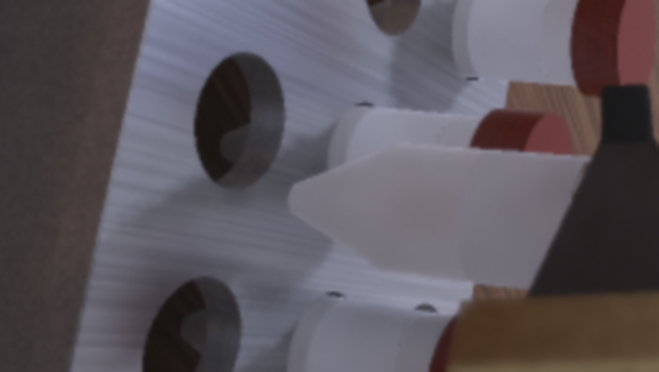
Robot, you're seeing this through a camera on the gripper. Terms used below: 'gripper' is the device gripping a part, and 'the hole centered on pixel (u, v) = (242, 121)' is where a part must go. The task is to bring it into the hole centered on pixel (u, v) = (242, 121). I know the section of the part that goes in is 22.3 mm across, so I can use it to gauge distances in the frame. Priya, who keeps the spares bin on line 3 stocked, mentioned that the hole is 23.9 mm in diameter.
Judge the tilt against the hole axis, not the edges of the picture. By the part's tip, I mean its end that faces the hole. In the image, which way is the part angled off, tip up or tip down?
Tip down
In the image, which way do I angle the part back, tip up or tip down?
Tip up
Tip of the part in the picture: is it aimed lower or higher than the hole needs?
lower
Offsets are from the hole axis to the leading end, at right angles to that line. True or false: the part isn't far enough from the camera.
False
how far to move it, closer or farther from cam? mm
closer, 9.7 mm
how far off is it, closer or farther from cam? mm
farther, 9.7 mm
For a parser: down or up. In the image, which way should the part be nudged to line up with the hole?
up
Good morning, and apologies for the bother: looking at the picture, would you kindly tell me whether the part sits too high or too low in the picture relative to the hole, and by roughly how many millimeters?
Too low, by 12.3 mm
